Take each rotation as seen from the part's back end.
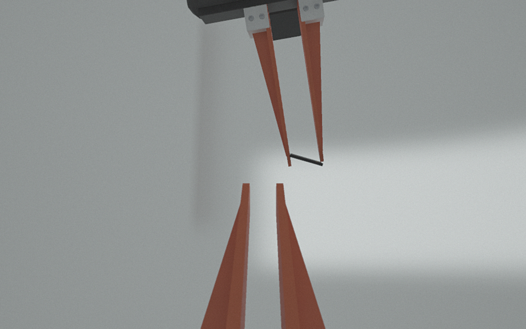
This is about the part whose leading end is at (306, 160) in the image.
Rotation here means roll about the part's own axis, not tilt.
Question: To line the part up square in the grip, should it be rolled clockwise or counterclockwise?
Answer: clockwise
